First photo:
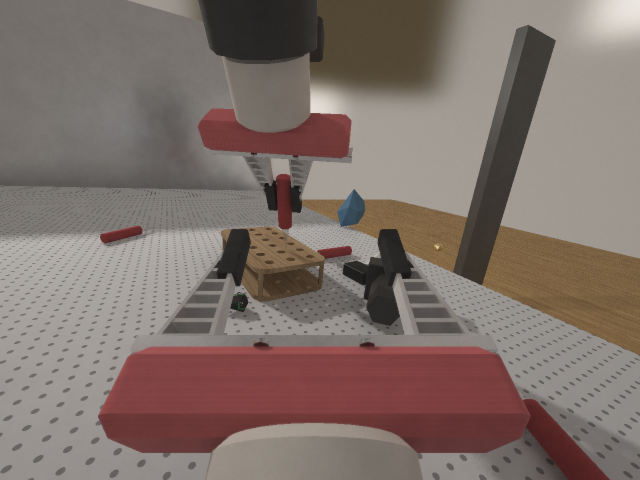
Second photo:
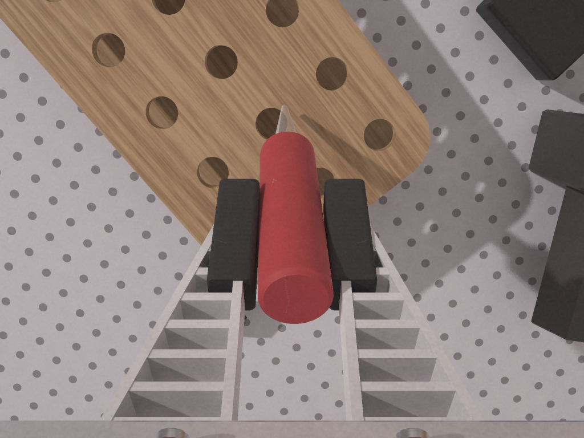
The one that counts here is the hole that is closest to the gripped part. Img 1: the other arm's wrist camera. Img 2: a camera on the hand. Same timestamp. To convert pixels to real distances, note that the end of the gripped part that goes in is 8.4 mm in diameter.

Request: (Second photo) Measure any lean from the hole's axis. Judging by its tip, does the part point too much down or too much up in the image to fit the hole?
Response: up

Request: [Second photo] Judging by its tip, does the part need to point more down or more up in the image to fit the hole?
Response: down

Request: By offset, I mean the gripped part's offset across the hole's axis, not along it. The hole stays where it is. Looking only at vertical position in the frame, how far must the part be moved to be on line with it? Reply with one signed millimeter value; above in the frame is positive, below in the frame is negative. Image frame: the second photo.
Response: -5 mm

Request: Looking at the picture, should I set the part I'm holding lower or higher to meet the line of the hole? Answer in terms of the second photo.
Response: lower

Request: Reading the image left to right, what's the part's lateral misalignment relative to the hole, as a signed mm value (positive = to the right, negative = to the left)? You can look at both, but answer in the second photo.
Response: +4 mm
